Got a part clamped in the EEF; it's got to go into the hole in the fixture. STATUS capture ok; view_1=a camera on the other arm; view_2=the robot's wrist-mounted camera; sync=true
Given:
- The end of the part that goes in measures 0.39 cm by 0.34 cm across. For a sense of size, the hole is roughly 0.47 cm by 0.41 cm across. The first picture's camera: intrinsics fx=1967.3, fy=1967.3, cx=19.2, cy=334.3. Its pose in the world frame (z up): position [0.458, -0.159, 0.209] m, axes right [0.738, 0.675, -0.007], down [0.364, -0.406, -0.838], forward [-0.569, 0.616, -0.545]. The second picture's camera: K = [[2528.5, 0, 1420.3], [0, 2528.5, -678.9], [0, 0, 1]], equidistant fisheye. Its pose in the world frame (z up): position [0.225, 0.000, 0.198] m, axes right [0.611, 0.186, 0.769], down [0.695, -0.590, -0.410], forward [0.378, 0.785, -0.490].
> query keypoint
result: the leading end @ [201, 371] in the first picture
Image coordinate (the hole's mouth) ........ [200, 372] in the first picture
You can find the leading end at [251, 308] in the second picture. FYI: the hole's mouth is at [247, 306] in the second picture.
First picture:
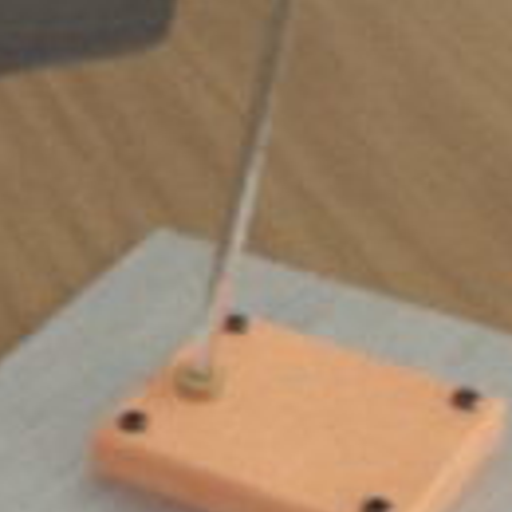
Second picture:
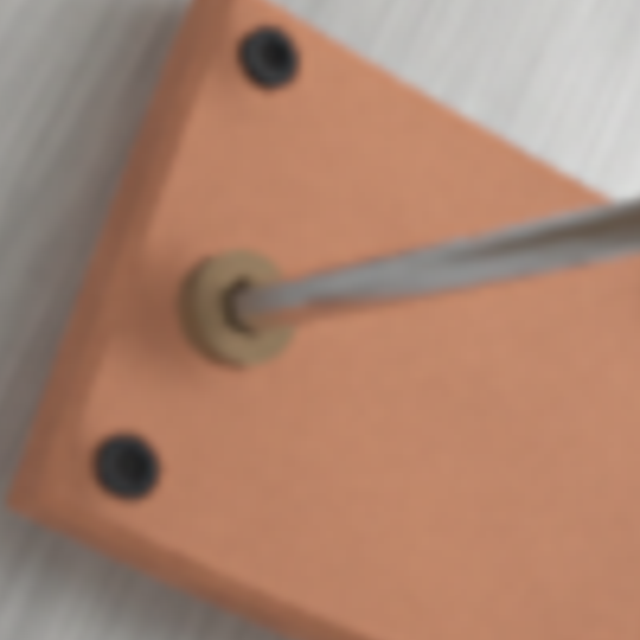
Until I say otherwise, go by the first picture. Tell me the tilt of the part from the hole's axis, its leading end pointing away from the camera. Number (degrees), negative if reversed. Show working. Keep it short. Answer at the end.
If it were straight, the part would be seen about 56° from end-on
It's seen about 56° from end-on
Its back end leans 56 - 56 = 0°
=> 0
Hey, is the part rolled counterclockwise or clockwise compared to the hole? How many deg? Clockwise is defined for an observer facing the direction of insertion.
Can't tell exactly from this view: probably between 37° clockwise and 3° clockwise. A closer look or another angle would help.
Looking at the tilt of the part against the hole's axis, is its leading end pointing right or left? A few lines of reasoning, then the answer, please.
Leading end at [201, 371]
50 mm back along its center line: [257, 121]
If it were straight, that would be at [214, 115]
The difference has a component of 43.6 px right
At about 6.22 px/mm, that's 43.6 / 6.22 = 7.0 mm
Its back end leans asin(7.0 / 50) = 8° that way, so its leading end points left
=> Left
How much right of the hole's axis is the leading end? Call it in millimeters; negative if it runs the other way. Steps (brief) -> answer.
Leading end at [201, 371], hole at [200, 372]
Gap along the axis ≈ 0.4 mm
Pushed straight in, it lands at [200, 373]
Its miss has a component of 0.9 px right
Scale that way ≈ 5.71 px/mm
Offset = 0.9 / 5.71 = 0.2 mm
=> 0.2
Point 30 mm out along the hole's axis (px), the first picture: [207, 224]
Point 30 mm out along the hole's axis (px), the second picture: [435, 253]
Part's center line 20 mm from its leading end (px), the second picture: [403, 277]
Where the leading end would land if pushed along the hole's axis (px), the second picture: [249, 308]
